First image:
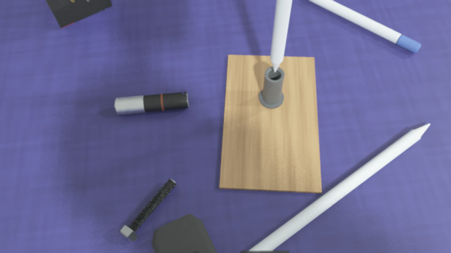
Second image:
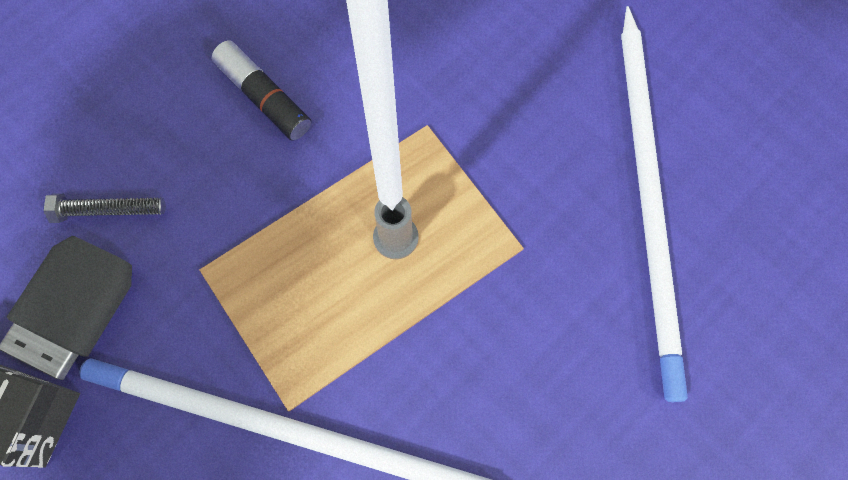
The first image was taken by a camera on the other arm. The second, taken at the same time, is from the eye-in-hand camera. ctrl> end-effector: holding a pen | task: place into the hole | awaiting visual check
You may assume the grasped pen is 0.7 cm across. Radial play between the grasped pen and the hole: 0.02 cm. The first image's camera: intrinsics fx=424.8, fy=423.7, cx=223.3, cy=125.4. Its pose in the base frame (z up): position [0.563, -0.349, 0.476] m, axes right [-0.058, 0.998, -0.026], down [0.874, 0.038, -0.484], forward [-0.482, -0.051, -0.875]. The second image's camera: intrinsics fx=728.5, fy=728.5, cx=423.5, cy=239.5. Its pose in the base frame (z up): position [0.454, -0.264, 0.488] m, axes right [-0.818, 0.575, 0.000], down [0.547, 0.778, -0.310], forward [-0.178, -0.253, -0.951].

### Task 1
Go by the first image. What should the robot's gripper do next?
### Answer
It's lined up and straight, so guide it straight in.
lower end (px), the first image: x=274, y=71
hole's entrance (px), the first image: x=274, y=74
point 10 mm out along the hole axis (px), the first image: x=275, y=63
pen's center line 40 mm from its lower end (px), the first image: x=281, y=22
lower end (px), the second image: x=392, y=209
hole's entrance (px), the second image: x=392, y=211
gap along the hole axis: 2 mm
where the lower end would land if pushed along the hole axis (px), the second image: x=392, y=212
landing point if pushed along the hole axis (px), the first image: x=274, y=74
